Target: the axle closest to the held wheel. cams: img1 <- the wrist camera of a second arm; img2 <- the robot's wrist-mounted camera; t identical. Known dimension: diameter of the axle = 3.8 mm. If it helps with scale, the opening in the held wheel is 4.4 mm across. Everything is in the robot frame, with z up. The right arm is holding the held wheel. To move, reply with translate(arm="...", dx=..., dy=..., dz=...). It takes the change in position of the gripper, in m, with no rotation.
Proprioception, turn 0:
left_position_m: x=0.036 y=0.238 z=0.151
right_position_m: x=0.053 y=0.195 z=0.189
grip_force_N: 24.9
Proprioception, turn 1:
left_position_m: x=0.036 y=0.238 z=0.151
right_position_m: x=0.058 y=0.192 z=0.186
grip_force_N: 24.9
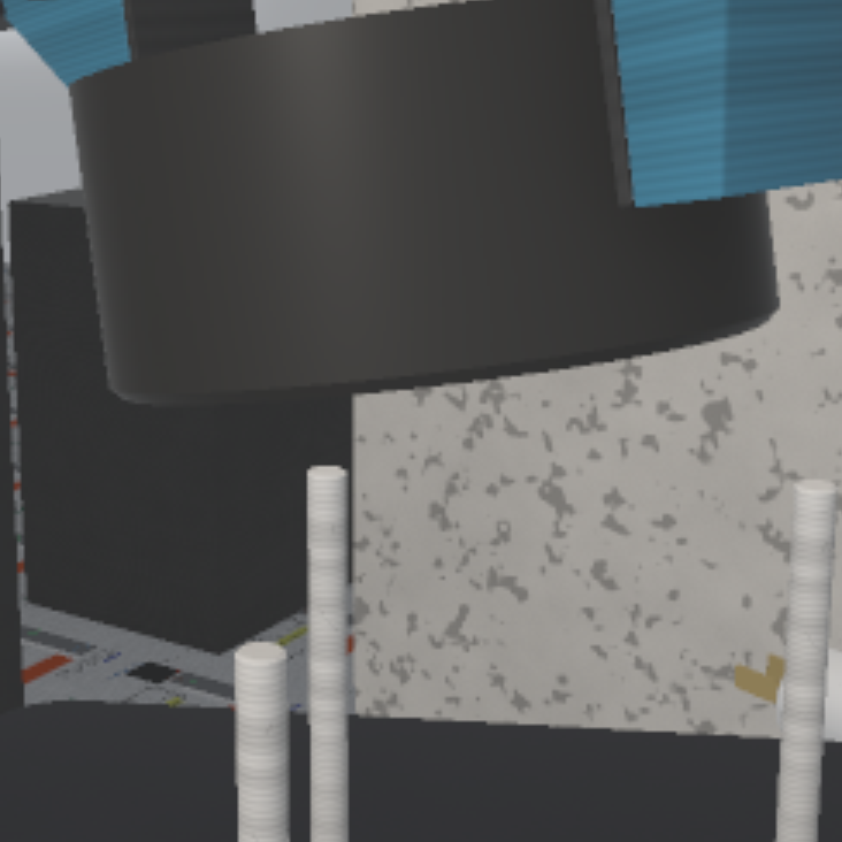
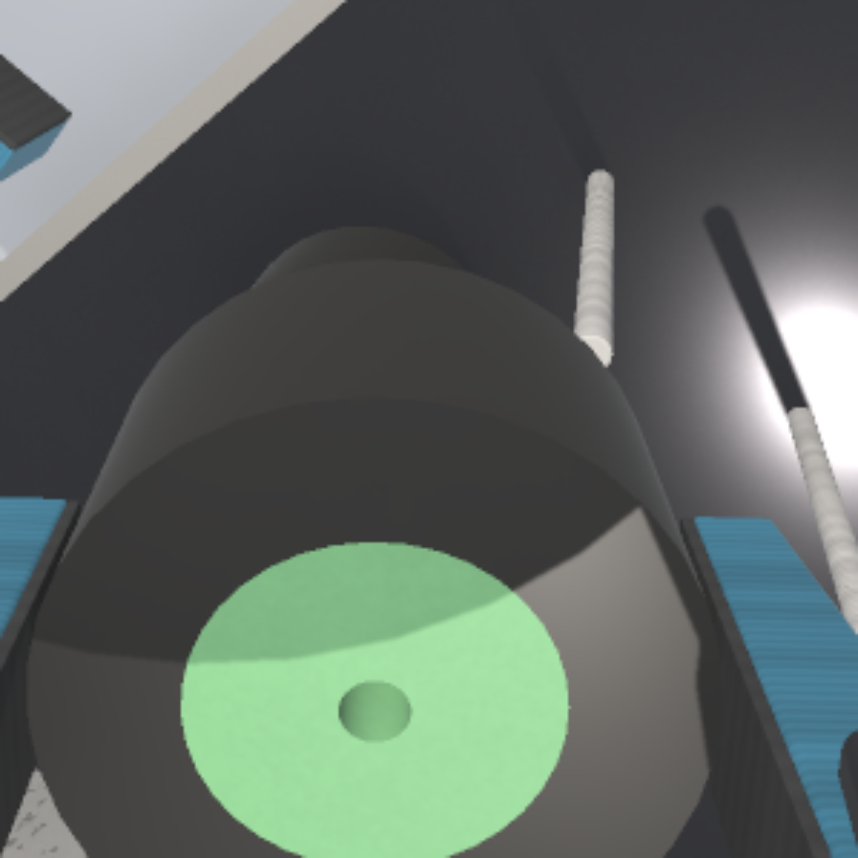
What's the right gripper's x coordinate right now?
0.058

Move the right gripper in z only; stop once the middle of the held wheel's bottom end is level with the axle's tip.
translate(arm="right", dx=0.000, dy=0.000, dz=-0.025)

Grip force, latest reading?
24.9 N
